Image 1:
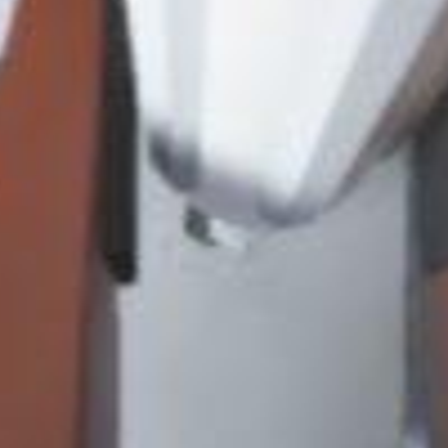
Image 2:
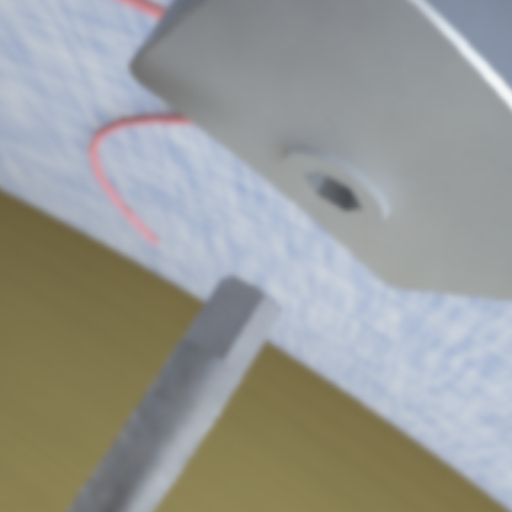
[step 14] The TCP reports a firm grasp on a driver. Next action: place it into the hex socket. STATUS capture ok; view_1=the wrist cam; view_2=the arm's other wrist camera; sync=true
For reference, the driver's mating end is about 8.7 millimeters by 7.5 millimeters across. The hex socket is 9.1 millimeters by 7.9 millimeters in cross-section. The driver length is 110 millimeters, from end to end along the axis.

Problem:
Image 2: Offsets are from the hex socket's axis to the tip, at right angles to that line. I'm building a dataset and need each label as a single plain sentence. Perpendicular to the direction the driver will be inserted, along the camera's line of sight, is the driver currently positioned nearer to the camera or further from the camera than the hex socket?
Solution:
It is positioned nearer to the camera.

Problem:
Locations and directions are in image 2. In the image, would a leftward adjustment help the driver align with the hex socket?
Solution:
No

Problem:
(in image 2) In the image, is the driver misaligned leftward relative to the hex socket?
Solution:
Yes

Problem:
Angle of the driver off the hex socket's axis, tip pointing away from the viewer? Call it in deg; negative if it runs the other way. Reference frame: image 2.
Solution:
0.0
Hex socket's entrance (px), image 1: (211, 219)
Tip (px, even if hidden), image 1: (239, 220)
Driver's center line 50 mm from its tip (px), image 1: (265, 114)
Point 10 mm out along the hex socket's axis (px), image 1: (212, 206)
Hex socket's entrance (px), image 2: (332, 191)
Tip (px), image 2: (254, 290)
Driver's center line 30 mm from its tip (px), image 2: (120, 495)
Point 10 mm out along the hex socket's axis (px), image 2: (296, 251)
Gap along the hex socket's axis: 18.7 mm
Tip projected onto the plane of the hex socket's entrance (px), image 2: (327, 171)
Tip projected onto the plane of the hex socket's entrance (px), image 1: (233, 243)
